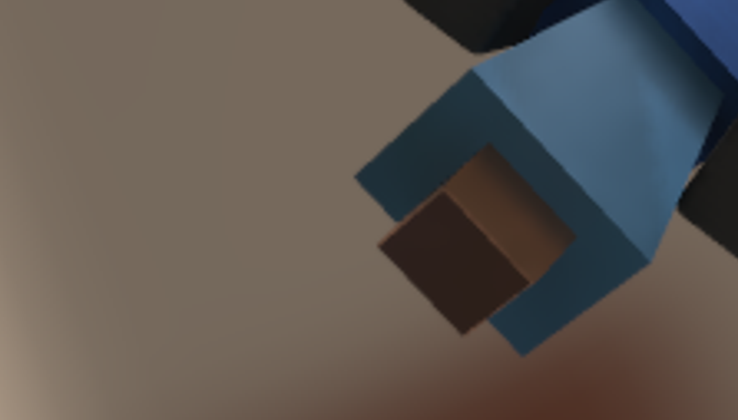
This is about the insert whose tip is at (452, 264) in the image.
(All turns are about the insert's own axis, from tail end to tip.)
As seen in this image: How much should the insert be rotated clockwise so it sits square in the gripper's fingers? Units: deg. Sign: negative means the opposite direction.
-15
